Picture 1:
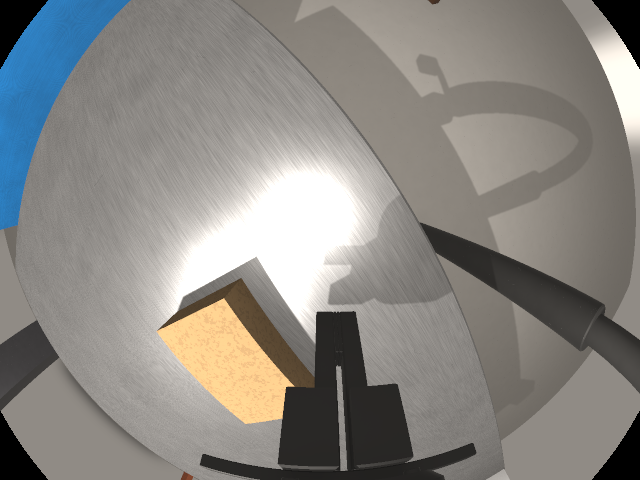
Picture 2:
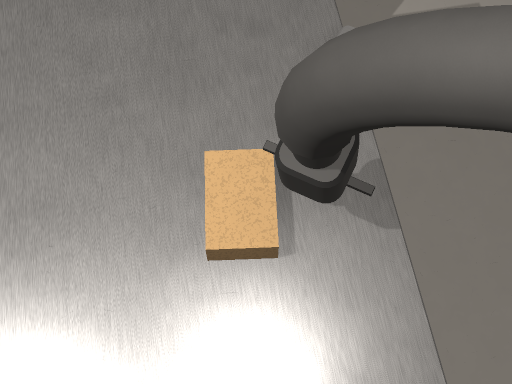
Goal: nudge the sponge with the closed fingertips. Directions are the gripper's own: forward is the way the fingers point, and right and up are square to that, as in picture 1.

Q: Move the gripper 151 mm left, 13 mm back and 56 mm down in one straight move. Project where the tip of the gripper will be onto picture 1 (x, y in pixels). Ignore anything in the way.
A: (153, 356)

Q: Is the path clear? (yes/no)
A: no

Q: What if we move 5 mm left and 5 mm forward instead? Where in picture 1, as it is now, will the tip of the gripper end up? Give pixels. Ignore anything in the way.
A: (326, 313)

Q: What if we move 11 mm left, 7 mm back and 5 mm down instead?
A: (316, 333)
